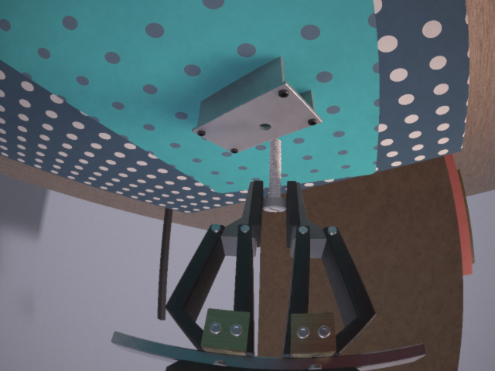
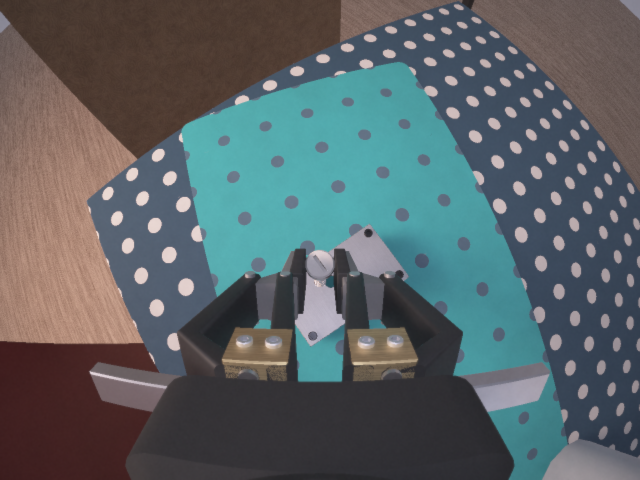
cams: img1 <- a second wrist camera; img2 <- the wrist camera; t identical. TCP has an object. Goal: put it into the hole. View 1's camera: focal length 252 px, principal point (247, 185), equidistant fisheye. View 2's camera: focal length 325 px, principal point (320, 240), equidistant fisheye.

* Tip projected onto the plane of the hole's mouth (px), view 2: (320, 284)
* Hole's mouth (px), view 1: (264, 127)
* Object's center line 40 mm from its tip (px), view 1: (274, 197)

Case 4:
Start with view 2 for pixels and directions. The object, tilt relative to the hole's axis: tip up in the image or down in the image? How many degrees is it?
Down, 2.8°

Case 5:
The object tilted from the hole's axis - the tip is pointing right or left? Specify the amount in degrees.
Left, 1.4°
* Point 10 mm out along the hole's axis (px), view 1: (265, 138)
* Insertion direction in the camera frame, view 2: [0.03, 0.26, 0.96]

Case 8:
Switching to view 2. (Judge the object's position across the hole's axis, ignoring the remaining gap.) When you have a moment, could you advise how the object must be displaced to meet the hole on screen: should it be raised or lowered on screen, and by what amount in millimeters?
Raised, 1.7 mm

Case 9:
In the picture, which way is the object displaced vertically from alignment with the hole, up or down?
Down
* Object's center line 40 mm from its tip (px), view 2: (319, 267)
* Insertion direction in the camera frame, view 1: [0.03, -0.94, 0.34]
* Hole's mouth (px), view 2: (330, 281)
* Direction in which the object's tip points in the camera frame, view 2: [0.00, 0.31, 0.95]
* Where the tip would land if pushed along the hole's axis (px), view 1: (274, 125)
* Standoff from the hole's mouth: 13.1 mm
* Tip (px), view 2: (319, 281)
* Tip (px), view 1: (275, 141)

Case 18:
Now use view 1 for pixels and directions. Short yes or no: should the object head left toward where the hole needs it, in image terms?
Yes
